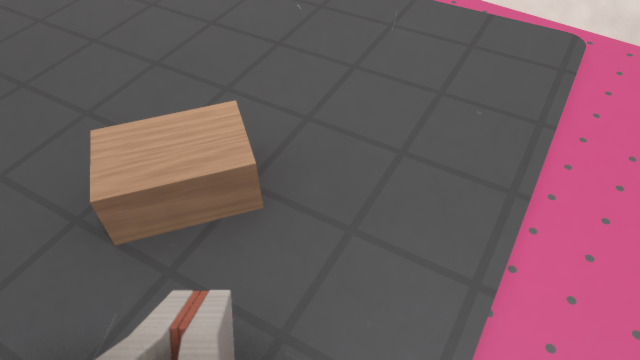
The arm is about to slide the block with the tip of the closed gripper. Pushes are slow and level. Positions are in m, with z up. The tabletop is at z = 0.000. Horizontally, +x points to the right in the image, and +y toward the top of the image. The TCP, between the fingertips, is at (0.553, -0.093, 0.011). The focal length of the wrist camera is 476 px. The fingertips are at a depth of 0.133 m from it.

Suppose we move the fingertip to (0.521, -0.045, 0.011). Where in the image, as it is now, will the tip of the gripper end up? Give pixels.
(136, 197)

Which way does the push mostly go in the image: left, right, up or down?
up

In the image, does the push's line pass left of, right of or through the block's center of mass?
Left of it

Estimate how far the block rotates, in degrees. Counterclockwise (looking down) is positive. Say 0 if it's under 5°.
-28

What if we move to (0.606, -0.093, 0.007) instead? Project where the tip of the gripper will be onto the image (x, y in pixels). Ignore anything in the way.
(392, 332)

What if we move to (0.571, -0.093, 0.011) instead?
(269, 326)
